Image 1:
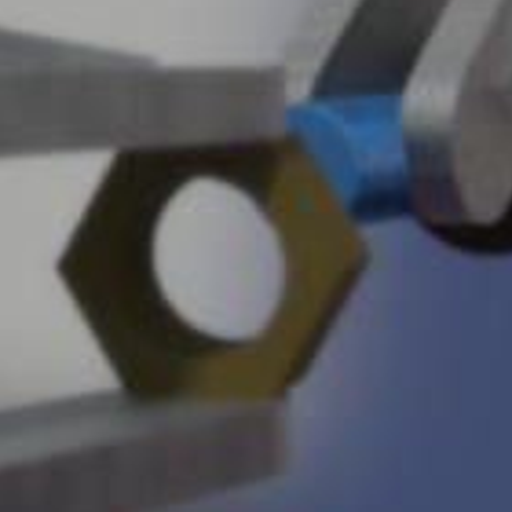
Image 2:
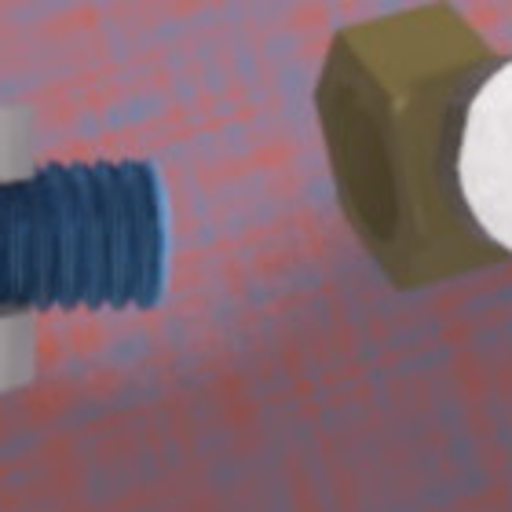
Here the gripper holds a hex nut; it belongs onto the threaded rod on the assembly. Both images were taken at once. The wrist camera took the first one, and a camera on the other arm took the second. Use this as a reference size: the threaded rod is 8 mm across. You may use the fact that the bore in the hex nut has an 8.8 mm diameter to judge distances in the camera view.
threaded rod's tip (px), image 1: [298, 168]
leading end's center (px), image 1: [235, 253]
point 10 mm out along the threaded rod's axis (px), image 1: [208, 180]
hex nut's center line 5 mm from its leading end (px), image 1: [207, 264]
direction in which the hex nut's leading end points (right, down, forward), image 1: [0.20, -0.01, 0.98]
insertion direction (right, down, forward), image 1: [0.44, -0.01, 0.90]
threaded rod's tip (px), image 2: [153, 233]
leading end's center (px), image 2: [363, 162]
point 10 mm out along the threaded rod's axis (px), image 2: [339, 228]
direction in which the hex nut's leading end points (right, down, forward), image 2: [-0.94, 0.25, -0.23]
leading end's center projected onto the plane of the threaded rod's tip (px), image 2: [136, 167]
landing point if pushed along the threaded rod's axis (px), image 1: [347, 232]
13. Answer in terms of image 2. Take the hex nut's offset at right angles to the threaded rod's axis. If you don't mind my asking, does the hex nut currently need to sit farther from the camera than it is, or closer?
closer
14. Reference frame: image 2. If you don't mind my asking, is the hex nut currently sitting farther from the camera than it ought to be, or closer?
farther
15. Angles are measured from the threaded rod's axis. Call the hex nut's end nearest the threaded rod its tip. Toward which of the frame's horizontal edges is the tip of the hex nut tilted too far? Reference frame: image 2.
Toward the bottom edge
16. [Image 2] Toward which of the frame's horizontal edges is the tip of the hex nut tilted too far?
Toward the bottom edge
